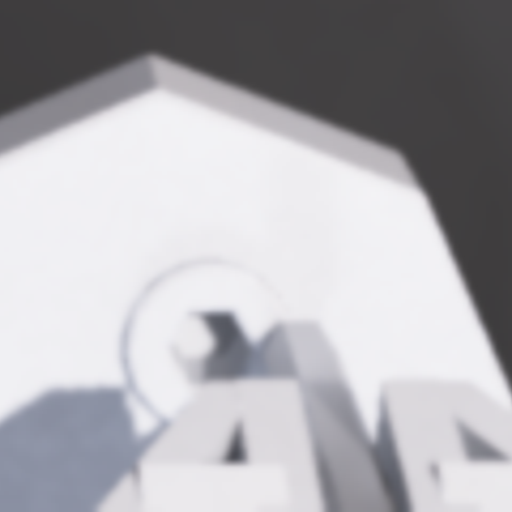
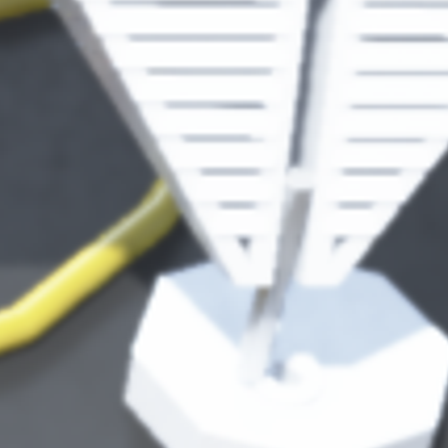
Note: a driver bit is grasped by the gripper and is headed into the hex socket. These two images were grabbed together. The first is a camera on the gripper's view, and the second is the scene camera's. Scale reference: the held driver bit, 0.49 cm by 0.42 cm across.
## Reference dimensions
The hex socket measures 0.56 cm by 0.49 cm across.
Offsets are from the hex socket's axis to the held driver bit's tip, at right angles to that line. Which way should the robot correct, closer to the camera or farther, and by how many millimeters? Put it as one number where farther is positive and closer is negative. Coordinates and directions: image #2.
+1.9 mm

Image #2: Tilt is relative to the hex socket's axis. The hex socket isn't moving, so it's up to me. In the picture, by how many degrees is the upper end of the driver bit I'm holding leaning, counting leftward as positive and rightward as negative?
-2°

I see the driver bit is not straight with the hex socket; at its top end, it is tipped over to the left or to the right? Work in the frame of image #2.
It is tipped to the right.

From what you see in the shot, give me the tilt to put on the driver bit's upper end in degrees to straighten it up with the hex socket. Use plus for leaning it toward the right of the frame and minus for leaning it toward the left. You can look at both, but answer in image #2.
-2°

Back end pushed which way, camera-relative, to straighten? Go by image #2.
Away from the camera.

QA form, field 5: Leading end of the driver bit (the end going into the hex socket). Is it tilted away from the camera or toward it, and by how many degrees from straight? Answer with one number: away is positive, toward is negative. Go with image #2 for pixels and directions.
3°

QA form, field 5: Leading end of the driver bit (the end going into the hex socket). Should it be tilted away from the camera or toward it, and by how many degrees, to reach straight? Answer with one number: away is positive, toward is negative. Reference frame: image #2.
-3°

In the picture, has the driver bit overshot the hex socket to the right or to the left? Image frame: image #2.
It has overshot to the left.

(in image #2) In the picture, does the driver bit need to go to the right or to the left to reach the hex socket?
It needs to go to the right.
